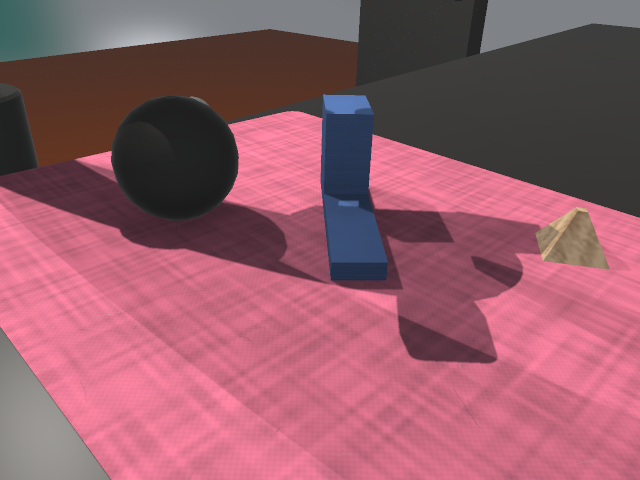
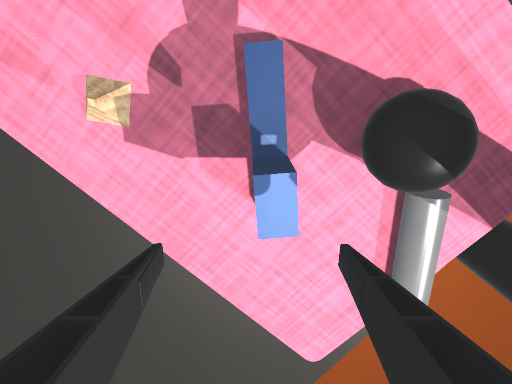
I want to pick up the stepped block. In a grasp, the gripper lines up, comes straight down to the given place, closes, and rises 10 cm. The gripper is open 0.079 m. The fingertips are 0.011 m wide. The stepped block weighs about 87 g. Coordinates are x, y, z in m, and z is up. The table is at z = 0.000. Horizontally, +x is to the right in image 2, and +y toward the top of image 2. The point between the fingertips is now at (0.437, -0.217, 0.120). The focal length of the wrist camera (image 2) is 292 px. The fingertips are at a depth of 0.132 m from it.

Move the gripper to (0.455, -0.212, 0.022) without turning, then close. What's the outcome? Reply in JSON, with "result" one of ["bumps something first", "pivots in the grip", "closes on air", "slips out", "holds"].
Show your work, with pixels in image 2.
Open fingertips: (222, 181) and (326, 182)
Their height above the table: 0.022 m
Way in: clear.
The fingers overlap it by 0.038 m from their tips.
Width at the pads: 0.027 m
Once gripped, the pads press on it about 5° from head-on.
Weight: about 87 g
Center of mass: (271, 170), 0.010 m horizontally from the middle of where it's gripped
The pads can hold that.
Answer: {"result": "holds"}

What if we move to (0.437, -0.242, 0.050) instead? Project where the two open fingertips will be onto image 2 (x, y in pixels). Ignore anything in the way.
(195, 234) and (308, 235)

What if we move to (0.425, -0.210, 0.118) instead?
(133, 239) and (311, 239)
